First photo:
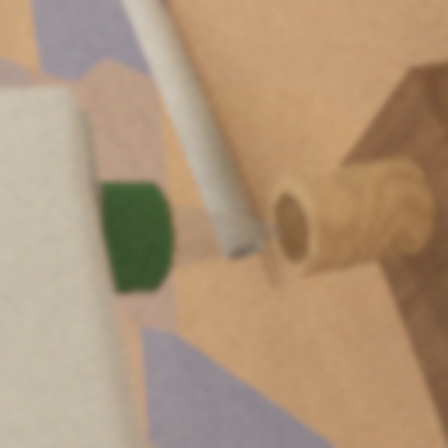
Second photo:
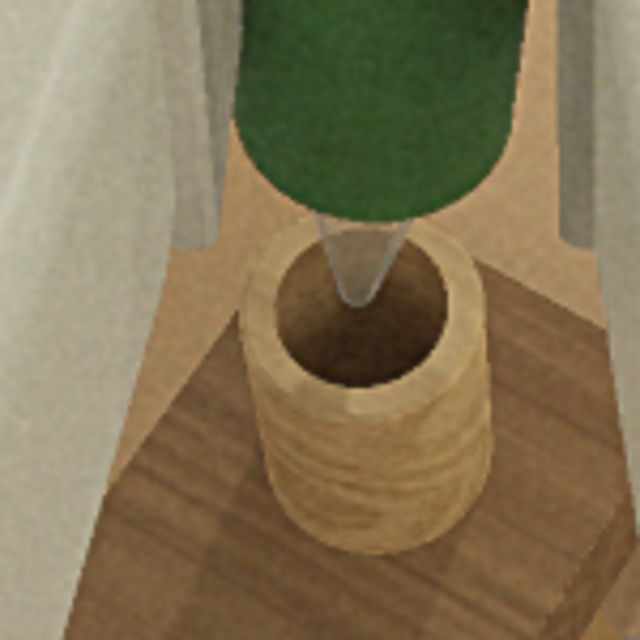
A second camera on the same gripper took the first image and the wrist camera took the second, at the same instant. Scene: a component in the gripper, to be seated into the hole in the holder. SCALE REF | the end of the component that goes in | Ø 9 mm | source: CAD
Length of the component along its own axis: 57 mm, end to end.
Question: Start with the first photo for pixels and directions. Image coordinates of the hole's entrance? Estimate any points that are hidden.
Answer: (291, 228)
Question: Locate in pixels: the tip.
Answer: (277, 232)
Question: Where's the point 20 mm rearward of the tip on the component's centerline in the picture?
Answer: (131, 237)
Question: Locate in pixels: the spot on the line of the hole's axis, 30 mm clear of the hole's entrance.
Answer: (74, 271)
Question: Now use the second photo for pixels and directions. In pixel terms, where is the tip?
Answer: (357, 292)
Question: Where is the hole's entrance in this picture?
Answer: (361, 307)
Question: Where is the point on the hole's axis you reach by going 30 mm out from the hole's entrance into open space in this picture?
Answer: (326, 28)
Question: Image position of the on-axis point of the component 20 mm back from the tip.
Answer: (376, 73)
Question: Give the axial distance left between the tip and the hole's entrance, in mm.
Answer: 2.1 mm
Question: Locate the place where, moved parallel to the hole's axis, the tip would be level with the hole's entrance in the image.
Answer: (359, 309)
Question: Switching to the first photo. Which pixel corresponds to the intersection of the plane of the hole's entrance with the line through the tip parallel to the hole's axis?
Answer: (291, 229)
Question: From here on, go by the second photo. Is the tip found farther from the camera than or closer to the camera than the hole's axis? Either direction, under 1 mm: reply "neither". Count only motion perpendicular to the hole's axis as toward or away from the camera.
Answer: neither
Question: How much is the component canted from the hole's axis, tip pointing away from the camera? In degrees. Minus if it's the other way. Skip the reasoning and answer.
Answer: -6
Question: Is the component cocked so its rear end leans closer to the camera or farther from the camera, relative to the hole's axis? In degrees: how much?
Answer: farther, 6°
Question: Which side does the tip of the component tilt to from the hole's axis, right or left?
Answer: left
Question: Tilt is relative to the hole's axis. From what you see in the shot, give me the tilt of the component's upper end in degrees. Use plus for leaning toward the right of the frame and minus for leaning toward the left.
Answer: 7°
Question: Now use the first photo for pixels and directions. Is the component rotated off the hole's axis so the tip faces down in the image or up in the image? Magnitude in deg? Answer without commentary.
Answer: down, 8°
